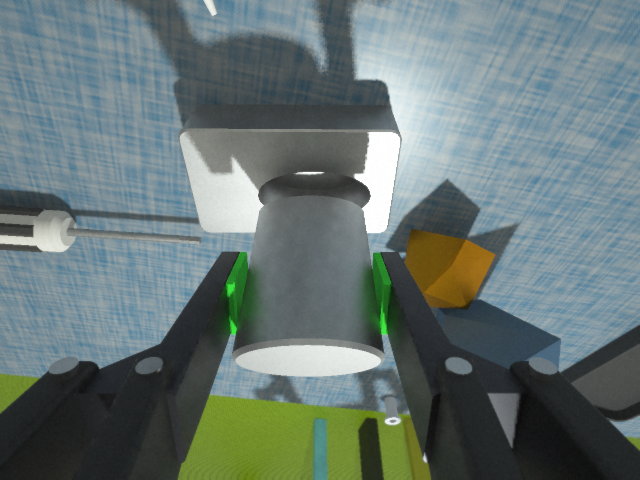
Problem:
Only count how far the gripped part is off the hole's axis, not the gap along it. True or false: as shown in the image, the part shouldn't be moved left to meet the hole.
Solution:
True
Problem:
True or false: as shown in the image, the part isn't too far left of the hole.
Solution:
False
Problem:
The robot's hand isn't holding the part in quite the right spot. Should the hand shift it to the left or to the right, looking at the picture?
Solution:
It should shift it to the right.
